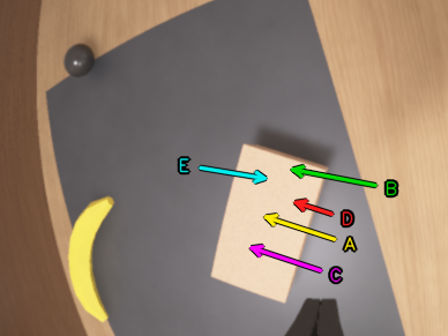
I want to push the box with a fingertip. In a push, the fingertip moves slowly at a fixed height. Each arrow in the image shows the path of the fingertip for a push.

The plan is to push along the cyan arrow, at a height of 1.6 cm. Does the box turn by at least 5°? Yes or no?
Yes

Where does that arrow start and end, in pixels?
From (200, 167) to (264, 178)
